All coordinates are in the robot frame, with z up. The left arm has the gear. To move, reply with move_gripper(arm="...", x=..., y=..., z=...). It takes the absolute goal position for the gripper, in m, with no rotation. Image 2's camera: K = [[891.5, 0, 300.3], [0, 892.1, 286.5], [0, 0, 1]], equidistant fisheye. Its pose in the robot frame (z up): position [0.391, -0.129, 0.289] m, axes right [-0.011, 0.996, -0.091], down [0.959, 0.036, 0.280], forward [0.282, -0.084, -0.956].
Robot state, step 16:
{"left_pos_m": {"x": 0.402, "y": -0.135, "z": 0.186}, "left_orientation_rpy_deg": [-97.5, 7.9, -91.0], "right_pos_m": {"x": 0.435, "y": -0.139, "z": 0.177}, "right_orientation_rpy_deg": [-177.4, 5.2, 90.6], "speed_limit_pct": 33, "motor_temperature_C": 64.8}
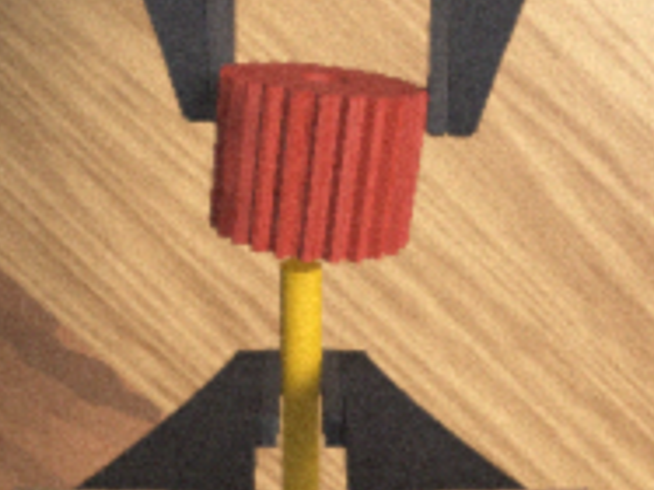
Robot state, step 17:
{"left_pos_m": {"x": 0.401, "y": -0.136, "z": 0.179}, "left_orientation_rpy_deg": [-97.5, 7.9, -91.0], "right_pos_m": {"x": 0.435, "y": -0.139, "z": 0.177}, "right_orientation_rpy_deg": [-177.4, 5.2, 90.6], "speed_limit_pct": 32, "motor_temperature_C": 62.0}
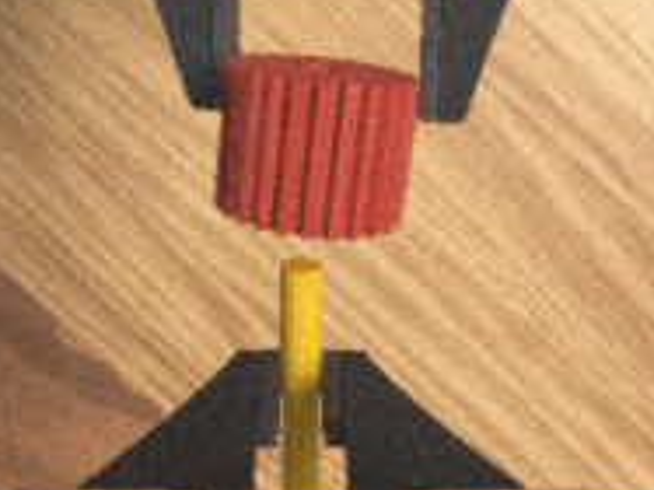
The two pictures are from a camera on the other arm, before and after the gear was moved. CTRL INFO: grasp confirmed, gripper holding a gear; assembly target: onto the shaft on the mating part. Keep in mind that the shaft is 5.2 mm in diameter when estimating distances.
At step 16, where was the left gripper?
{"x": 0.402, "y": -0.135, "z": 0.186}
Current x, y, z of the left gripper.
{"x": 0.401, "y": -0.136, "z": 0.179}
